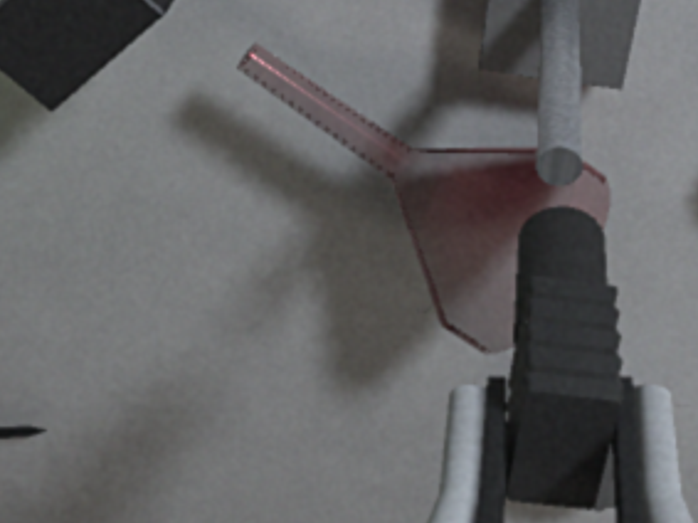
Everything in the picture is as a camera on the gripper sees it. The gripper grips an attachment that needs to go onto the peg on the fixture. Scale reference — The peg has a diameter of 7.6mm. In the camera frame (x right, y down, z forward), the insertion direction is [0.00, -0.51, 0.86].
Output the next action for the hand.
It's lined up and straight, so slide it straight on.
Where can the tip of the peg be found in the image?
[559, 166]
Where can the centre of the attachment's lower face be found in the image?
[561, 241]
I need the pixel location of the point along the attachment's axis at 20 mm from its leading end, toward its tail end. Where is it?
[561, 329]
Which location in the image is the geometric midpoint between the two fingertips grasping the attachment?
[559, 407]
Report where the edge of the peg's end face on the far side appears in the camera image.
[559, 186]
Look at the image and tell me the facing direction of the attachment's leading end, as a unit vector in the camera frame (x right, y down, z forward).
[0.00, -0.50, 0.86]
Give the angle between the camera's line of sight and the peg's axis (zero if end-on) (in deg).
33°
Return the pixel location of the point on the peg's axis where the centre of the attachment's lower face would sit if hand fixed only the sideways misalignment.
[559, 241]
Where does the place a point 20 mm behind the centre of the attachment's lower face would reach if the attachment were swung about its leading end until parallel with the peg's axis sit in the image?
[561, 329]
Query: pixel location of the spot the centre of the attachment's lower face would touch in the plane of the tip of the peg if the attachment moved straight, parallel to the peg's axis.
[561, 166]
